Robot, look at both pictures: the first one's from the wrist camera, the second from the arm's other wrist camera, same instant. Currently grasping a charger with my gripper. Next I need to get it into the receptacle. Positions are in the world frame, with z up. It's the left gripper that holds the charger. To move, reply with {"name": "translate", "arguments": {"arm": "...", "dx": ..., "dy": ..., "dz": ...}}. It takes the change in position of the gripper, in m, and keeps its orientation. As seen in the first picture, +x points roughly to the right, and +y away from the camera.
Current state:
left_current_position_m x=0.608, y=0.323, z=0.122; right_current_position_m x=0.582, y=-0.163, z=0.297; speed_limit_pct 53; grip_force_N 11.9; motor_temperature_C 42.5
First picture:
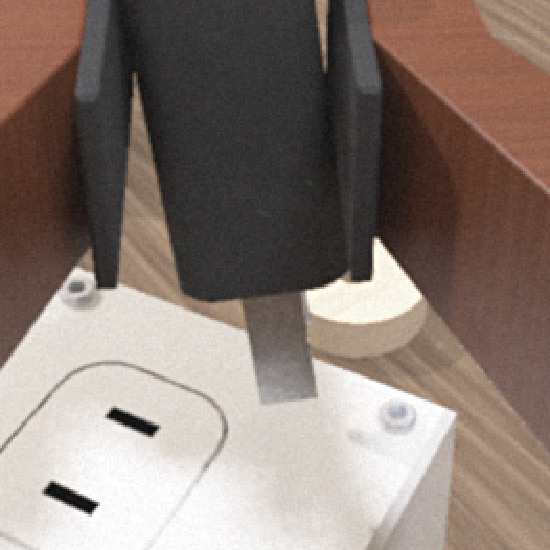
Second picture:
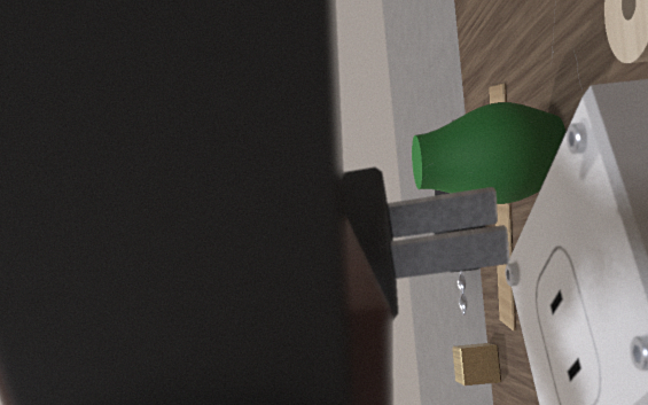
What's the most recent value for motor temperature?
42.5 C
